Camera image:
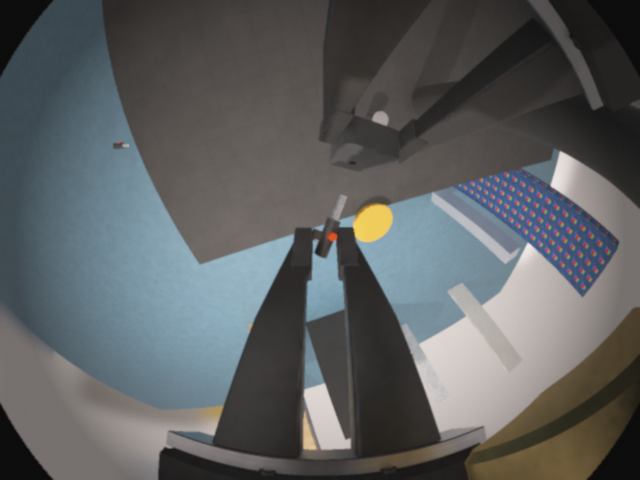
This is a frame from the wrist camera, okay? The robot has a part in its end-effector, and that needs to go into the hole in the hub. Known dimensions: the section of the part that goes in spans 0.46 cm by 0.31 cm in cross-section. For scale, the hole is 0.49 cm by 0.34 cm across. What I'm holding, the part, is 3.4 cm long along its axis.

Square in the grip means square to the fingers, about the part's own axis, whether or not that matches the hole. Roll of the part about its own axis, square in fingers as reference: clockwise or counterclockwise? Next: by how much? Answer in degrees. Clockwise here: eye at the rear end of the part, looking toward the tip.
Unclear from this view: somewhere between 30.0° clockwise and 24.0° counterclockwise. A closer look or another angle would help.

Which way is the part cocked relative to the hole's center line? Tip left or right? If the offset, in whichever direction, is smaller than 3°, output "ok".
right

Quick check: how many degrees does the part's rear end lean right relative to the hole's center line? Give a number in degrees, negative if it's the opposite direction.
-13.3

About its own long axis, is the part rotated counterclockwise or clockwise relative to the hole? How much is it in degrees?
Unclear from this view: probably between 18.0° clockwise and 36.0° counterclockwise. A closer look or another angle would help.

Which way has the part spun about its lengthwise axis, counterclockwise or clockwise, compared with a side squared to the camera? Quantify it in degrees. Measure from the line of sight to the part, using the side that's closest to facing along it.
Hard to tell from this view: somewhere between 26.0° clockwise and 28.0° counterclockwise. A closer look or another angle would help.

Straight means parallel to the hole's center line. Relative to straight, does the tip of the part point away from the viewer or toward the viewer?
toward

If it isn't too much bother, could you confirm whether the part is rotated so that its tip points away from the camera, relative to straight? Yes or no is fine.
No
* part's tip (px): [343, 195]
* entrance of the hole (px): [353, 163]
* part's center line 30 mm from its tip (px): [323, 247]
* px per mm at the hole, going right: 1.9
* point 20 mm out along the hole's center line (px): [348, 198]
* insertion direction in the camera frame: [0.14, -0.99, 0.00]
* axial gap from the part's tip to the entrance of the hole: 18 mm
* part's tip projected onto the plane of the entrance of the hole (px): [347, 164]
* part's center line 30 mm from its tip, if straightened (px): [335, 251]
